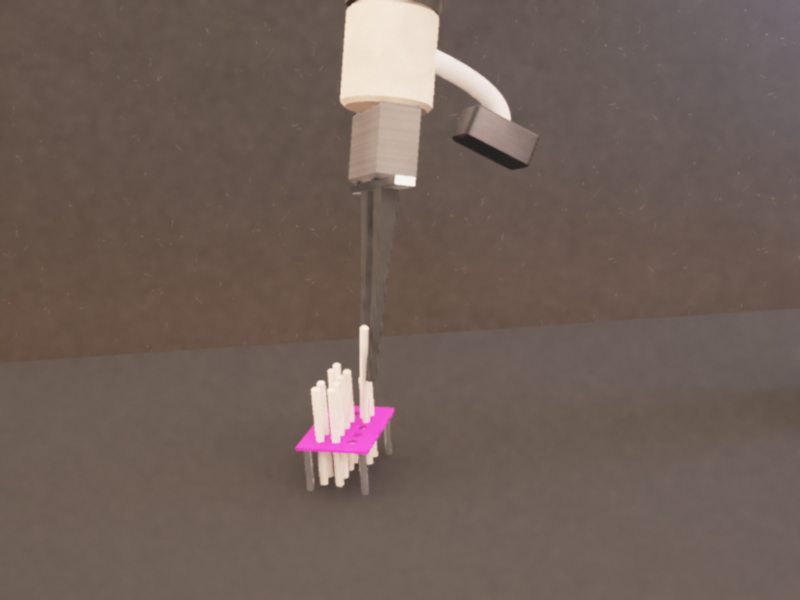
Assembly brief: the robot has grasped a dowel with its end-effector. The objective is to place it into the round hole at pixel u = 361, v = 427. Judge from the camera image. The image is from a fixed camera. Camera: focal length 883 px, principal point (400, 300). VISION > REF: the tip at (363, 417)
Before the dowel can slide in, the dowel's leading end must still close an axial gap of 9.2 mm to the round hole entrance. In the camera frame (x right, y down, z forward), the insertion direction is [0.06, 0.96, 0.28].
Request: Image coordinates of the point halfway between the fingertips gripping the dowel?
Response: (366, 379)
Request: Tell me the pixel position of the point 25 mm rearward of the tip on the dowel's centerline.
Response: (364, 386)
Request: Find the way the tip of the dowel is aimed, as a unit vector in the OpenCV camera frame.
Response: [-0.02, 0.89, 0.46]
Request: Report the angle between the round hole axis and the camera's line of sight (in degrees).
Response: 66
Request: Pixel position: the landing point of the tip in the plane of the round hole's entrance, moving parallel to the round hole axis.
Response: (364, 430)
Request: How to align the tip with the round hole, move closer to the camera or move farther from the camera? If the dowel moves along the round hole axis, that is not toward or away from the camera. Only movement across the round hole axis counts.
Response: farther
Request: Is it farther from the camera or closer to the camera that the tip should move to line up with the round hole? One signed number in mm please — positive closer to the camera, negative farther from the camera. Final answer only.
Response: -5.1
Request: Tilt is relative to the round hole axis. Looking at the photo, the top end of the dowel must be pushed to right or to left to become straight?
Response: left
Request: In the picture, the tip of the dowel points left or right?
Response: left
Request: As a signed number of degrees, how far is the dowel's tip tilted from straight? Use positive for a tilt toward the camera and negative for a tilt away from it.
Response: -11°
